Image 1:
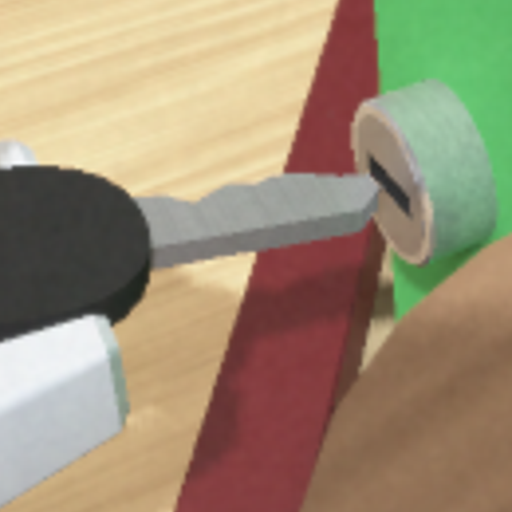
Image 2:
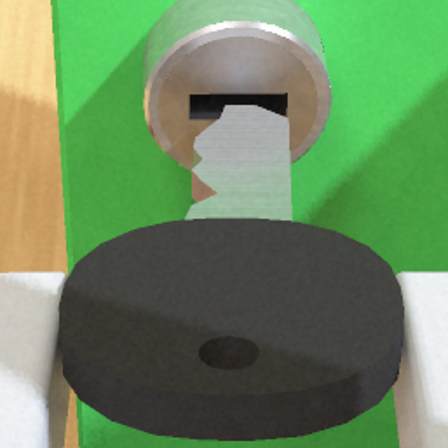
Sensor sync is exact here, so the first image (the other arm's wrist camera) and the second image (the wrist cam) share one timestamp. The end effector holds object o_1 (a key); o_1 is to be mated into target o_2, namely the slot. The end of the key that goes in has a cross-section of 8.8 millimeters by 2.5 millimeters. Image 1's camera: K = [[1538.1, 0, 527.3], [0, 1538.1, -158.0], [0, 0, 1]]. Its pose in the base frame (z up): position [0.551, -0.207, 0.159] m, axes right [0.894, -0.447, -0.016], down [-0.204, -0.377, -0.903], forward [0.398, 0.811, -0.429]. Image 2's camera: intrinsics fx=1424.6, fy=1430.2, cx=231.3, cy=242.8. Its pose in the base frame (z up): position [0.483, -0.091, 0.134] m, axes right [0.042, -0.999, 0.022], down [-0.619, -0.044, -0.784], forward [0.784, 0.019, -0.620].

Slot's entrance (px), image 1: [389, 184]
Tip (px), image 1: [373, 191]
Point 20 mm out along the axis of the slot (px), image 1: [201, 258]
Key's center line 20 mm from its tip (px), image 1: [176, 226]
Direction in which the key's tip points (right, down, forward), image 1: [0.88, -0.05, 0.48]
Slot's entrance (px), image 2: [238, 106]
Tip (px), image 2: [240, 117]
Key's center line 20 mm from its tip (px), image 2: [235, 219]
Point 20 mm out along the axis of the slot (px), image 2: [253, 240]
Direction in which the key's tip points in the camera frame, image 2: [0.02, -0.48, 0.88]
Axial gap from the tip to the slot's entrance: 2 mm
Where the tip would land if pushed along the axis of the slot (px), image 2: [238, 106]
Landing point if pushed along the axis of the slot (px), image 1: [389, 185]

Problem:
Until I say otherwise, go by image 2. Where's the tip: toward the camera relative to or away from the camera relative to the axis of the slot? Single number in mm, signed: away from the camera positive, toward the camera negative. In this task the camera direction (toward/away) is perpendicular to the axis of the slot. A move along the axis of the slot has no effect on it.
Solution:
0

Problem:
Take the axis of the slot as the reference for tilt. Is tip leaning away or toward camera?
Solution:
away

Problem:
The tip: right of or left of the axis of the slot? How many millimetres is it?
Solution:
0 mm

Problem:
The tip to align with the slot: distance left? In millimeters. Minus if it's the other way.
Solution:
0

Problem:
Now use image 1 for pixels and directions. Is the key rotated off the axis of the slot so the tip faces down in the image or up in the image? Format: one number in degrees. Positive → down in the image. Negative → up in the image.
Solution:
11

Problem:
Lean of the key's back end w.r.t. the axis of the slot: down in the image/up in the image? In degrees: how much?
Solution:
11° up
